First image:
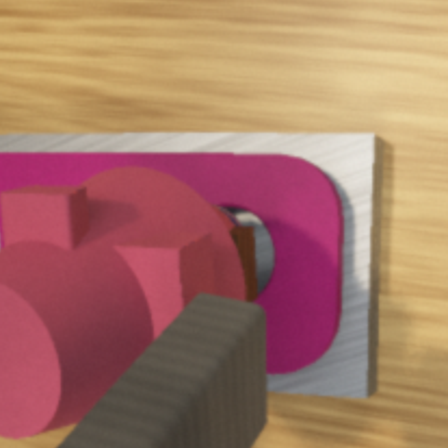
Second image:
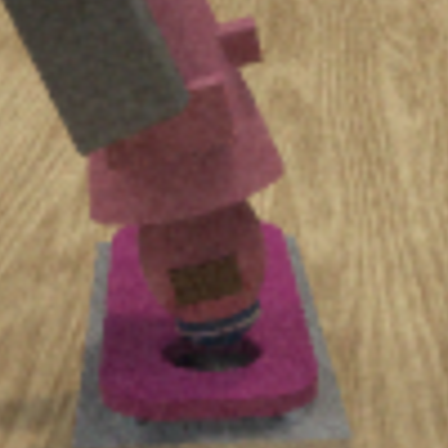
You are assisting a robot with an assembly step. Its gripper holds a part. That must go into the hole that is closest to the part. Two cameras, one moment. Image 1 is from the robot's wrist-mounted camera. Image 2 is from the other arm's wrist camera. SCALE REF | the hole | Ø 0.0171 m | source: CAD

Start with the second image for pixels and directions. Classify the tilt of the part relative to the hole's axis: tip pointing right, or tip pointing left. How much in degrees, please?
12 deg right

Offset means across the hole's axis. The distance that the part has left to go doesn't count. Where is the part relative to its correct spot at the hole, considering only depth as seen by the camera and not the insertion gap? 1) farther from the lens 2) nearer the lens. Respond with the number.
1

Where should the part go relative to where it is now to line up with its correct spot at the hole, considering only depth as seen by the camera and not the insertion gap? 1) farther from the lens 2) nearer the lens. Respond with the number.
2

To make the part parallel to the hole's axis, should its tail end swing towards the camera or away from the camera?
Towards

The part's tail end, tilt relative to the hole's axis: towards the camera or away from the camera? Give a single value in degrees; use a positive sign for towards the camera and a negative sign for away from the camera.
-2

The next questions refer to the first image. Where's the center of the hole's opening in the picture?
(227, 256)

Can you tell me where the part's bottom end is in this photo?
(219, 243)

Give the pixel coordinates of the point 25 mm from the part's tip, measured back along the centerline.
(148, 279)

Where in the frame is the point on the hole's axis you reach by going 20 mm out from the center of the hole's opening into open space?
(177, 258)

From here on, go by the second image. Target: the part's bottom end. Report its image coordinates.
(224, 339)

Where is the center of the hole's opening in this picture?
(212, 350)

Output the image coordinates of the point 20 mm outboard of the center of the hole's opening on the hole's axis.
(210, 242)

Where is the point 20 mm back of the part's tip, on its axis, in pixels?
(197, 233)

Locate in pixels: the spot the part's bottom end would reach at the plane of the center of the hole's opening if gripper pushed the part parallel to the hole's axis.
(224, 348)

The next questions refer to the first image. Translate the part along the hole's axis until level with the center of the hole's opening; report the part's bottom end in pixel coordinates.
(222, 243)
